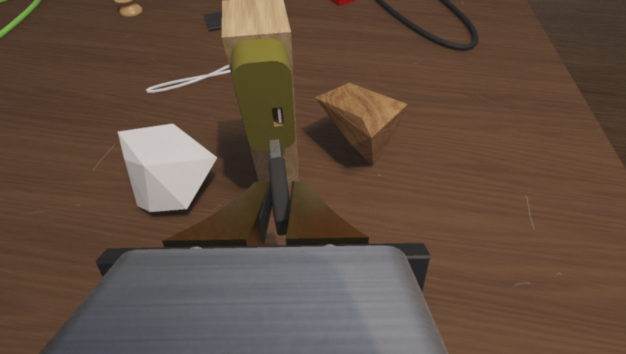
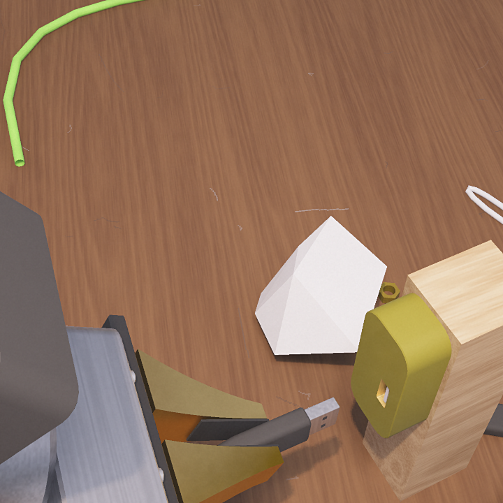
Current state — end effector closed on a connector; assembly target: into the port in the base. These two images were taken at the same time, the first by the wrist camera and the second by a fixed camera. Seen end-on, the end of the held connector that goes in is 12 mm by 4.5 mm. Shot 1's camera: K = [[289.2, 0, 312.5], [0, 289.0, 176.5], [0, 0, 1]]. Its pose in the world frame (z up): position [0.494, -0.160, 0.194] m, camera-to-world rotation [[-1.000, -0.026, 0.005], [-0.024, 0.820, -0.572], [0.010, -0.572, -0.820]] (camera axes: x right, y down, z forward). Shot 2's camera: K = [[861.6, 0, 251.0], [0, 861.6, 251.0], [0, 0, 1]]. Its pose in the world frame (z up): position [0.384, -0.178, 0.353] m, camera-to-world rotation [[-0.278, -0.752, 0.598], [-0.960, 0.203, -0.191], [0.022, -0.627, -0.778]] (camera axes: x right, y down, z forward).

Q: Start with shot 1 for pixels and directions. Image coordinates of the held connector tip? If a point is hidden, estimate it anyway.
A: [275, 147]
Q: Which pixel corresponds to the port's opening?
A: [278, 117]
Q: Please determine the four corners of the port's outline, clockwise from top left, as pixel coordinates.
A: [271, 108], [282, 107], [284, 125], [274, 126]
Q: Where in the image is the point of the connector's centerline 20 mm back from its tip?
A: [278, 180]
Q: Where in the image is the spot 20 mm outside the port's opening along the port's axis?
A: [282, 146]
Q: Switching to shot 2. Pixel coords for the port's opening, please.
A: [382, 393]
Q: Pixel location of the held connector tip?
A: [334, 410]
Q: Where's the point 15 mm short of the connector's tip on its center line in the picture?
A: [297, 426]
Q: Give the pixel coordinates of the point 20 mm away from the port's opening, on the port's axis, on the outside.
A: [333, 416]
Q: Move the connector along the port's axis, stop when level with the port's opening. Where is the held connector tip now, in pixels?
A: [376, 391]
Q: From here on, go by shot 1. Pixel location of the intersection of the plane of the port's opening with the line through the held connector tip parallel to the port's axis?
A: [272, 123]
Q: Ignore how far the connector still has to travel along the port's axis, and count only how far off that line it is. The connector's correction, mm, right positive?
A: 3.5 mm
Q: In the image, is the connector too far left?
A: Yes
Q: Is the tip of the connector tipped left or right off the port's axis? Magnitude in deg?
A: 0.5° right
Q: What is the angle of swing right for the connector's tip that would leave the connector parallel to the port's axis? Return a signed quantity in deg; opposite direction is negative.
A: -0.5
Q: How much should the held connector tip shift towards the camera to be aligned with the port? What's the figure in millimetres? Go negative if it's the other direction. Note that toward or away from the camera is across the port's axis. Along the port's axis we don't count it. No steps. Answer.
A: 4.0
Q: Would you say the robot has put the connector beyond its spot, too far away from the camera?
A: Yes
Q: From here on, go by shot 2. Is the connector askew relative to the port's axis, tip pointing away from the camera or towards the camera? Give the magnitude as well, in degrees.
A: 1.5° away
